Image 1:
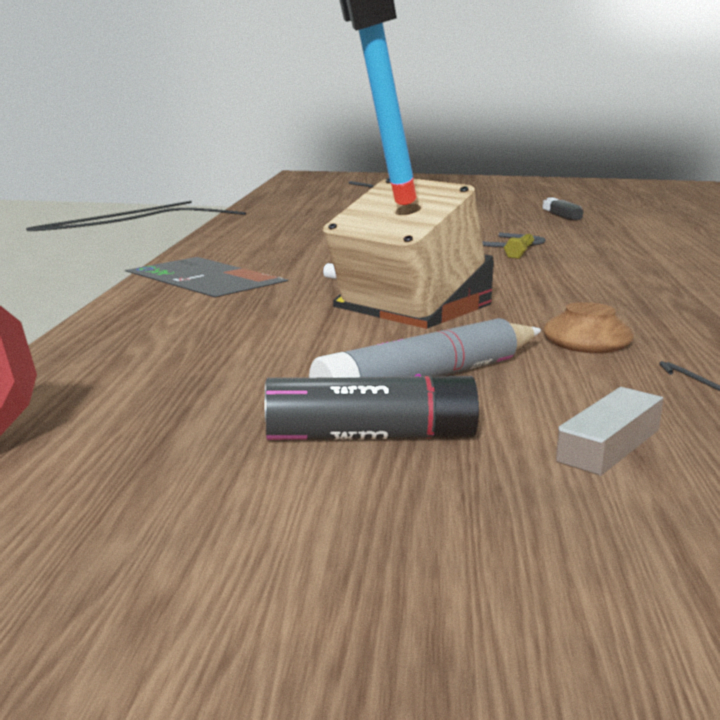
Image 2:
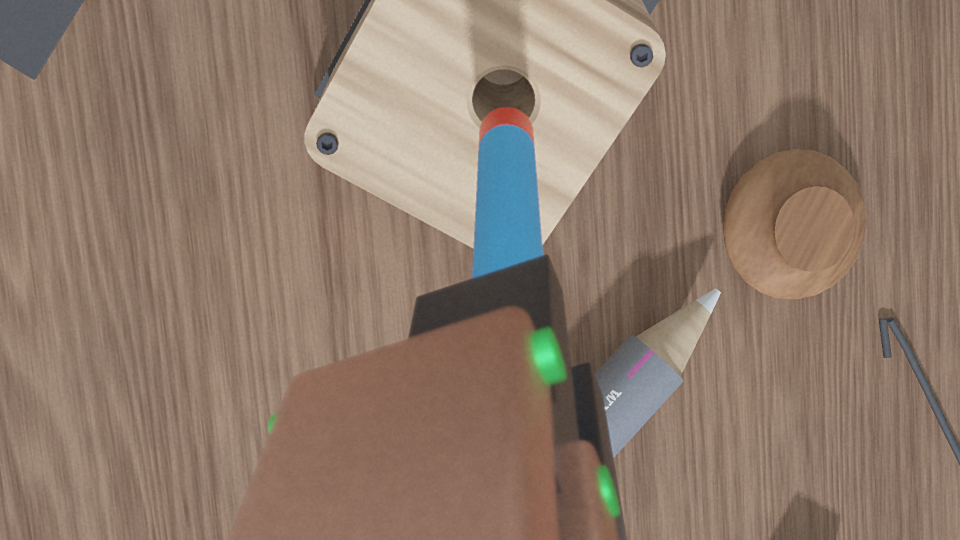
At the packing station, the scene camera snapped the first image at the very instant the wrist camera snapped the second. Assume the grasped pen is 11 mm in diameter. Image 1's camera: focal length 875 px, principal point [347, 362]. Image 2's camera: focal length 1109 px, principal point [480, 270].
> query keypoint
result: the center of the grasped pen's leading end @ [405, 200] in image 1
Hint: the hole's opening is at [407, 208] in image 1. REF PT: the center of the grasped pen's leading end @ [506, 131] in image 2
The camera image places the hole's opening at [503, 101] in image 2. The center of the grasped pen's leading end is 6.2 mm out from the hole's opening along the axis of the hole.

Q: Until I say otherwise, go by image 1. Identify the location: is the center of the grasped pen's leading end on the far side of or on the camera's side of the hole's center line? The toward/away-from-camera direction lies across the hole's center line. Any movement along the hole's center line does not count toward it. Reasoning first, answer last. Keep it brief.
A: Image 1: leading end at [405, 200], hole at [407, 208]
Image 2: leading end at [506, 131], hole at [503, 101]
Let g be the gap along the axis, d the offset away from image 1's camera, and s the offset to the right in image 1
s ≈ -0.1 mm
In image 1 it looks 3.6 mm out along the axis: 0.9 g + 0.44 d = 3.6
In image 2 it looks 6.0 mm out along the axis: 0.31 g - 0.94 d - 0.13 s = 6.0
Solving: g = 6.1 mm, d = -4.3 mm
=> camera's side
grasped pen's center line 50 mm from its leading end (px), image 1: [385, 100]
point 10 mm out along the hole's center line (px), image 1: [404, 189]
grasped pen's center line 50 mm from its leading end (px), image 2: [507, 235]
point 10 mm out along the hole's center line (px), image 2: [503, 117]
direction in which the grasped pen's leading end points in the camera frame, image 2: [0.02, -0.45, 0.89]
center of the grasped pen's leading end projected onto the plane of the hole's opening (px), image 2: [506, 121]
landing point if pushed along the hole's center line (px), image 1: [408, 211]
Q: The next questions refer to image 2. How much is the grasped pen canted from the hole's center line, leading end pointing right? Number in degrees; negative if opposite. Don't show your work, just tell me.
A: 0
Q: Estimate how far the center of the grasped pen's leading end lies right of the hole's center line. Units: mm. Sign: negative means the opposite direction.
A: 0.5
